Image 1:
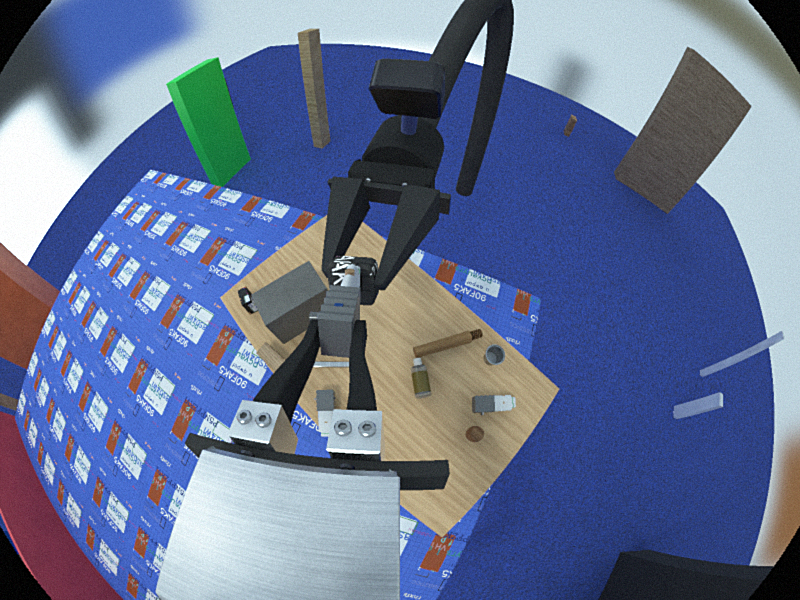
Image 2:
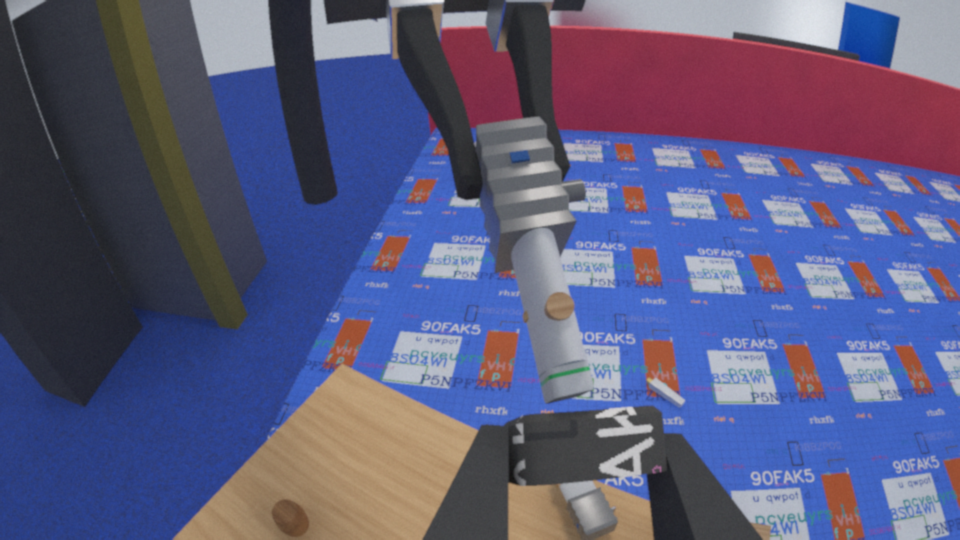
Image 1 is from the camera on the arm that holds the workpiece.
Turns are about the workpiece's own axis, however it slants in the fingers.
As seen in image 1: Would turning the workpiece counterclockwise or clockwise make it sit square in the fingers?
counterclockwise
